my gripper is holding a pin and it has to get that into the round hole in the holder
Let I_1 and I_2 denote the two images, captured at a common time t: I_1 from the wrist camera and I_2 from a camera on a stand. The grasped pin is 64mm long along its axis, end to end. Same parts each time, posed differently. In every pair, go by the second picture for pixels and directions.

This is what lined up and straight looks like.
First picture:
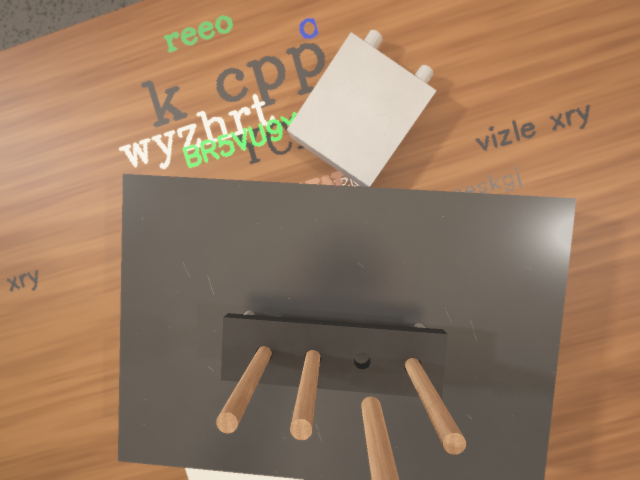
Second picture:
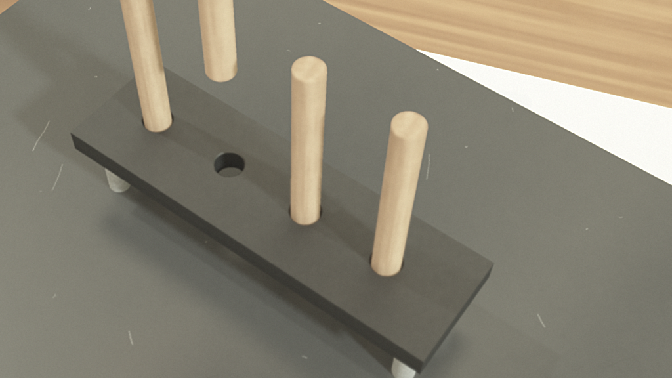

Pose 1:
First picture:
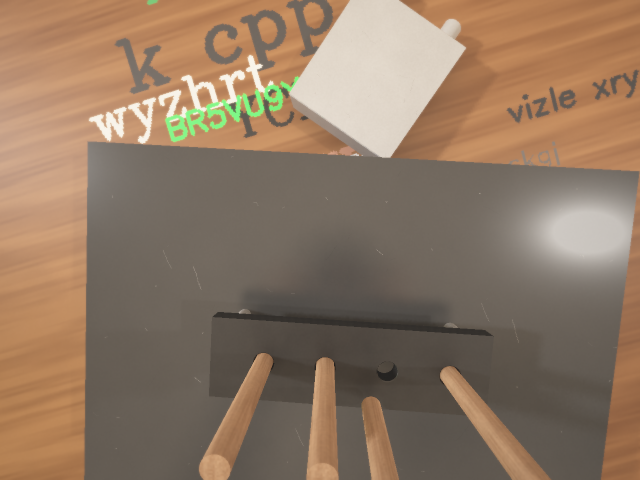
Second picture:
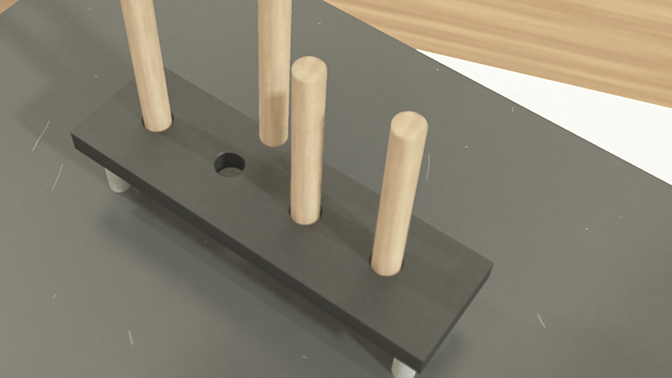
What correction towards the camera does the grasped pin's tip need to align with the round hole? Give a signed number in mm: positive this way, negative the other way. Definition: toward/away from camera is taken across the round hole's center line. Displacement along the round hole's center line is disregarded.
3

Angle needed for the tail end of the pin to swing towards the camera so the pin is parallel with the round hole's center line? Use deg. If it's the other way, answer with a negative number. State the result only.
-1

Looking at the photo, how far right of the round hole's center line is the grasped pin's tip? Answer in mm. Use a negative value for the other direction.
10
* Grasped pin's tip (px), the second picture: (273, 135)
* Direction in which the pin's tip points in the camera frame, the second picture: [-0.06, 0.57, 0.82]
